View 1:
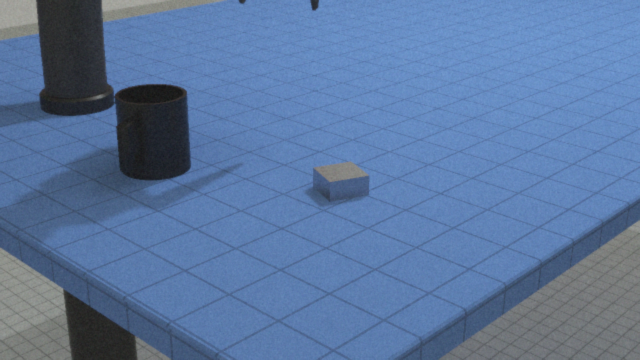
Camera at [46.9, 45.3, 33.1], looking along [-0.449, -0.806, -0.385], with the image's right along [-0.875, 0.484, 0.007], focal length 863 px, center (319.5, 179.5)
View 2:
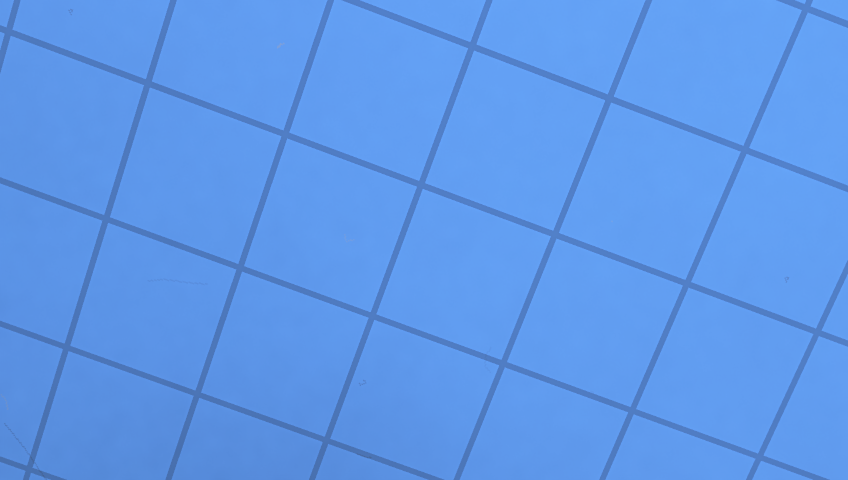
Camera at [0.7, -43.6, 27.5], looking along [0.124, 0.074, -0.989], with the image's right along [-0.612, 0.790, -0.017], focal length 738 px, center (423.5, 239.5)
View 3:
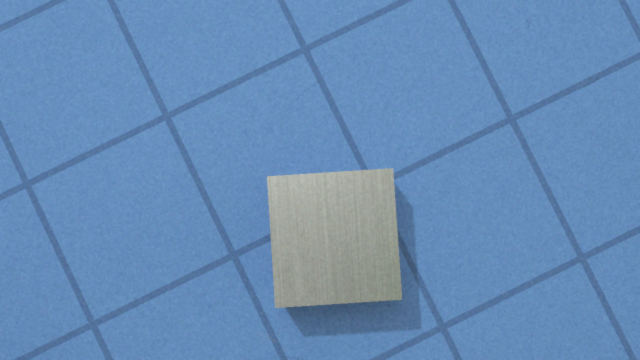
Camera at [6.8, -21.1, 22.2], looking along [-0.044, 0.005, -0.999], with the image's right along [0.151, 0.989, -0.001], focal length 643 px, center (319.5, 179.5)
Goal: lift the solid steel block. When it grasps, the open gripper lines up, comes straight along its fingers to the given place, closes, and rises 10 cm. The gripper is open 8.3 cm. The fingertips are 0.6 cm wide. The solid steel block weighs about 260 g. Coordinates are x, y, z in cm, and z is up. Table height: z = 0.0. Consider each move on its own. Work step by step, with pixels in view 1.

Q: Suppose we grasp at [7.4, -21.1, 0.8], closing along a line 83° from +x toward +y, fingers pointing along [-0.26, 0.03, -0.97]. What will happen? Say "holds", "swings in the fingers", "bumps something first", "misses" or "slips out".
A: Open fingertips: [326, 166] and [360, 197]
Their height above the table: 0.8 cm
Way in: clear.
The fingers overlap it by 1.3 cm from their tips.
Width at the pads: 3.9 cm
Once gripped, the pads press on it head-on.
Weight: about 260 g
Center of mass: [340, 181]
The pads can hold that.
Answer: holds

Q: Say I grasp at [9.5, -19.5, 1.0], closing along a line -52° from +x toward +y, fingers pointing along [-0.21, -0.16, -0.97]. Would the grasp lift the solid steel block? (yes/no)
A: Open fingertips: [292, 182] and [373, 196]
Their height above the table: 1.0 cm
Way in: clear.
The fingers overlap it by 1.1 cm from their tips.
They meet a corner or a slope.
That's too steep for friction to hold.
Answer: no

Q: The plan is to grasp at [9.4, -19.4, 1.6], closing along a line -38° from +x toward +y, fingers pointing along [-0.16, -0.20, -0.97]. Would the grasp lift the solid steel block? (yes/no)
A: Open fingertips: [290, 181] and [377, 187]
Their height above the table: 1.6 cm
Way in: clear.
The fingers overlap it by 0.6 cm from their tips.
They meet a corner or a slope.
That's too steep for friction to hold.
Answer: no

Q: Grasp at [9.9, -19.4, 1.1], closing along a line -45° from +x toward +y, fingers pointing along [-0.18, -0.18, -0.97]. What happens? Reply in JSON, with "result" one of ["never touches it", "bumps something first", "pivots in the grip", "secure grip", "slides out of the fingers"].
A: Open fingertips: [287, 184] and [372, 194]
Their height above the table: 1.1 cm
Way in: clear.
The fingers overlap it by 0.9 cm from their tips.
They meet a corner or a slope.
That's too steep for friction to hold.
Answer: {"result": "slides out of the fingers"}

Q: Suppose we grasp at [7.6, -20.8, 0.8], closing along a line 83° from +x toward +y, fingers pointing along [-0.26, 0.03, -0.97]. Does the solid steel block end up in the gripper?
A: Open fingertips: [325, 168] and [359, 199]
Their height above the table: 0.8 cm
Way in: clear.
The fingers overlap it by 1.4 cm from their tips.
Width at the pads: 3.9 cm
Once gripped, the pads press on it head-on.
Weight: about 260 g
Center of mass: [340, 181]
The pads can hold that.
Answer: Yes.

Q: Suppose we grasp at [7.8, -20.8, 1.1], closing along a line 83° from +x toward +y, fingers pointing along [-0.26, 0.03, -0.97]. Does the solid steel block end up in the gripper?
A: Open fingertips: [324, 165] and [358, 196]
Their height above the table: 1.1 cm
Way in: clear.
The fingers overlap it by 1.0 cm from their tips.
Width at the pads: 3.9 cm
Once gripped, the pads press on it head-on.
Weight: about 260 g
Center of mass: [340, 181]
The pads can hold that.
Answer: Yes.
